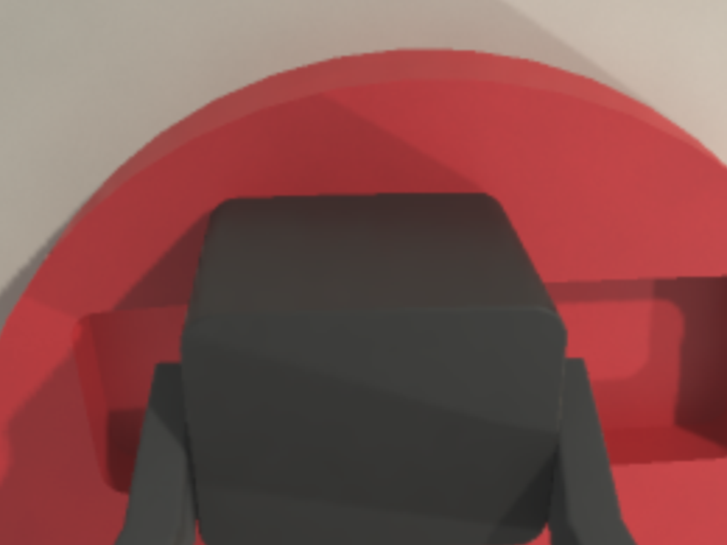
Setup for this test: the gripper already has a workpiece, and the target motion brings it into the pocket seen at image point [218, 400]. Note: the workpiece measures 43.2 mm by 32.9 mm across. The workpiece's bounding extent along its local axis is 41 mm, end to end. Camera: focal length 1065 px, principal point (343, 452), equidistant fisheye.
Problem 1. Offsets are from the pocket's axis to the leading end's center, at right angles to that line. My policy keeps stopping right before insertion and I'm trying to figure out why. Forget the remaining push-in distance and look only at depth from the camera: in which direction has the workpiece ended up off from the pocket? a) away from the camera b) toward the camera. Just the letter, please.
b

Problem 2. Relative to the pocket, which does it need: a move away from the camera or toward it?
away

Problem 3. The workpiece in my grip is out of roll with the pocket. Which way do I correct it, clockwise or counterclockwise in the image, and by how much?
Counterclockwise, by 3°.

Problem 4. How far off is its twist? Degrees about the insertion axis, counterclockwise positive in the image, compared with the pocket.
-3

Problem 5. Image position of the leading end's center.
(358, 297)

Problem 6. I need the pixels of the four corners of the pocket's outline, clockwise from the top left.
(66, 315), (349, 293), (363, 481), (105, 495)

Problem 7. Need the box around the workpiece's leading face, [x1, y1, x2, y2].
[206, 191, 506, 398]

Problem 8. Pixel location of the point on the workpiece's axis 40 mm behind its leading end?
(374, 434)

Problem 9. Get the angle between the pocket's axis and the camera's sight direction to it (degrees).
30°

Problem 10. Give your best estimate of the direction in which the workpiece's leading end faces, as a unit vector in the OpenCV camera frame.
[-0.04, -0.53, 0.85]

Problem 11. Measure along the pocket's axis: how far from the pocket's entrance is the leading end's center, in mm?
2.1 mm

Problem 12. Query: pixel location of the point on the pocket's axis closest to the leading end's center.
(217, 406)

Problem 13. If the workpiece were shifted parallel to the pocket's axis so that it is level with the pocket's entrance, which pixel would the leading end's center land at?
(358, 292)
